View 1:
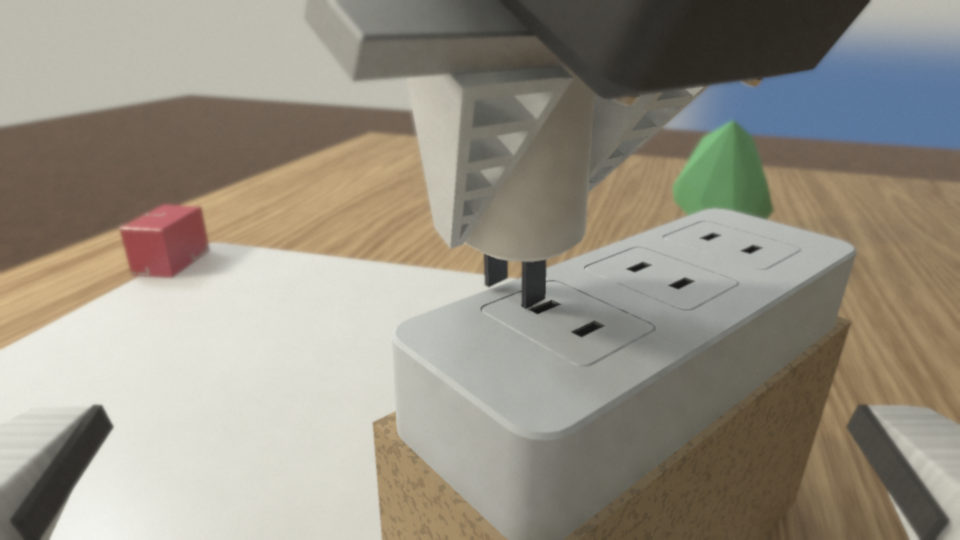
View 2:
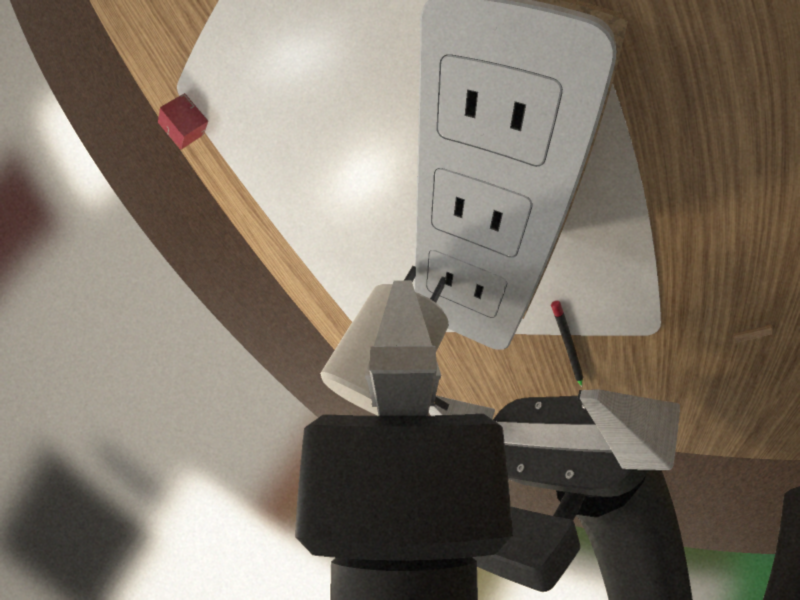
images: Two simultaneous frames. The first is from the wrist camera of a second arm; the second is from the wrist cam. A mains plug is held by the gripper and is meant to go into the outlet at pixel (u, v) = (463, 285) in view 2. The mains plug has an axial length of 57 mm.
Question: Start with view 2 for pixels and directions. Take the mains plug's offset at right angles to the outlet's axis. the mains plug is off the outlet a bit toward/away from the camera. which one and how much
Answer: away, 6 mm
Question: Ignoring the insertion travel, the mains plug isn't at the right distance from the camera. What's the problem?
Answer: It's too far from the camera.
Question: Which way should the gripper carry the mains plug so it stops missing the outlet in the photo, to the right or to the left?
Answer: It should carry it to the right.
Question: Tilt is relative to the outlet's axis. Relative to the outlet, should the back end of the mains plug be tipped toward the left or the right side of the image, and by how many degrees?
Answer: Toward the left side, 4 degrees
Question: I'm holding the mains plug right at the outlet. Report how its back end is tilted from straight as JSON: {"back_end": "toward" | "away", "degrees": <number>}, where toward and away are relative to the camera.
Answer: {"back_end": "away", "degrees": 5}
